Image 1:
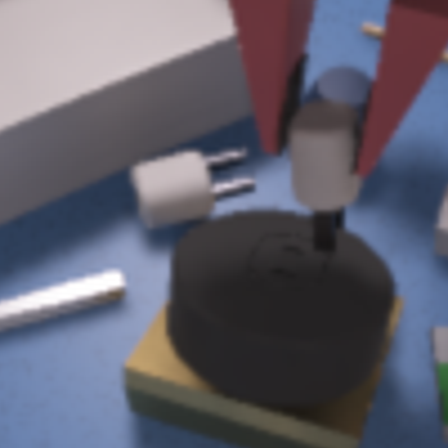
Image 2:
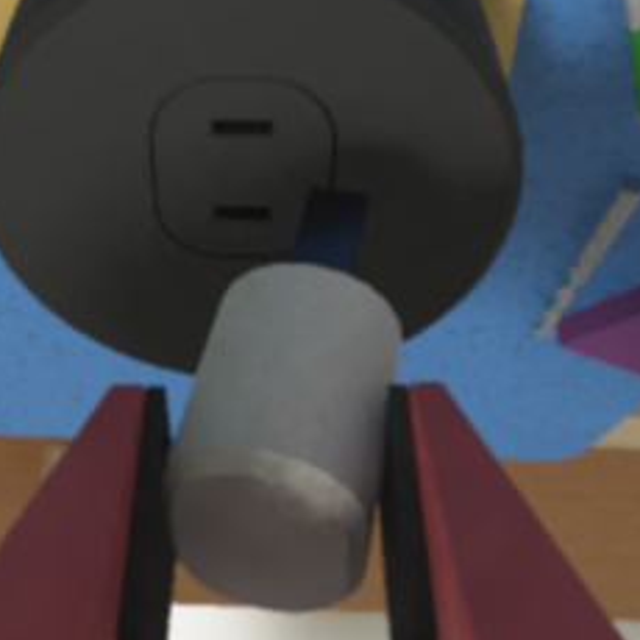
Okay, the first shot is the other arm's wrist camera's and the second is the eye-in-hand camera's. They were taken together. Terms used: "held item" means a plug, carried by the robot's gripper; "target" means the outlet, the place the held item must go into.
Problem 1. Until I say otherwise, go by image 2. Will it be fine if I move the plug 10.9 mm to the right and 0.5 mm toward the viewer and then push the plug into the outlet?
No. That move goes the wrong way. Swing the plug's back end 12° to the right, pivoting on its leading end. Roll it 2° clockwise, as seen from its back end. Move the plug 10.9 mm to the left and 0.5 mm toward the viewer. Then push it straight in.
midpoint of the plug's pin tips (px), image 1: (330,239)
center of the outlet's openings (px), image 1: (288,259)
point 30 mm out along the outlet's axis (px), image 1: (304,173)
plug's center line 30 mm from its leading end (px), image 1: (325,147)
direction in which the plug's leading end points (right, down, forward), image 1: [0.08, 0.79, 0.61]
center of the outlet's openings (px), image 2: (242,173)
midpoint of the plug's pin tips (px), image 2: (338,236)
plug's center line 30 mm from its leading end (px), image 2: (282,455)
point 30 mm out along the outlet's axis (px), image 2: (235,360)
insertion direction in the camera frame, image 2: [0.02, -0.64, 0.77]
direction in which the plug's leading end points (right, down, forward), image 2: [0.23, -0.65, 0.72]
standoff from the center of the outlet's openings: 11.2 mm
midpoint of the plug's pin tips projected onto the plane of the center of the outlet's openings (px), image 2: (334,175)
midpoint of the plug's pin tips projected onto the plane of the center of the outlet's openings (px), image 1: (323,270)
